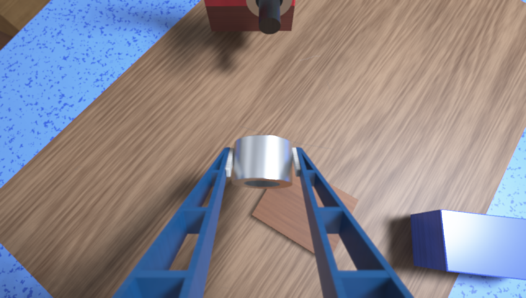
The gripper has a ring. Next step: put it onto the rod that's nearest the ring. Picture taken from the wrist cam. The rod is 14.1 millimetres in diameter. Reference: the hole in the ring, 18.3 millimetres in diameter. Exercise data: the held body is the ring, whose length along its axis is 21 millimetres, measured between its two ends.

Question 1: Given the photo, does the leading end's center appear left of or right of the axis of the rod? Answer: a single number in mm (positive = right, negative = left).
-4.5

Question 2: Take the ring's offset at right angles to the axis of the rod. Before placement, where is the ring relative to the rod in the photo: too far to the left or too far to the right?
It's too far to the left.

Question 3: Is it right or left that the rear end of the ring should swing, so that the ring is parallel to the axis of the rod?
right

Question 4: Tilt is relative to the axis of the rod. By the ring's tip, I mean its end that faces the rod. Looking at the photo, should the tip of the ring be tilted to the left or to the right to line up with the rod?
To the left.

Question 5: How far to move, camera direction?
3.0 mm away from the camera.

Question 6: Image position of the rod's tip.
(269, 26)

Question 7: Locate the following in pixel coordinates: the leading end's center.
(263, 144)

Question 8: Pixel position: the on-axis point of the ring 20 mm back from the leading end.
(262, 182)

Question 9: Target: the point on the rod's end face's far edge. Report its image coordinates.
(269, 34)

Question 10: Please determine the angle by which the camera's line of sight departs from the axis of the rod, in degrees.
46 degrees

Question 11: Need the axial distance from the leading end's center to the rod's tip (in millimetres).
80.9 mm

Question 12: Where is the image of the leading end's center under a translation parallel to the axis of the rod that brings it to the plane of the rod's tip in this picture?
(262, 22)

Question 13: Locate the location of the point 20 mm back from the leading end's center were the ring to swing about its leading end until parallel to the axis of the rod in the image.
(263, 182)

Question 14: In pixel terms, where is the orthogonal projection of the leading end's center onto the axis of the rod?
(271, 146)

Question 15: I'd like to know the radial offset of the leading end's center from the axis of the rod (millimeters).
5.4 mm
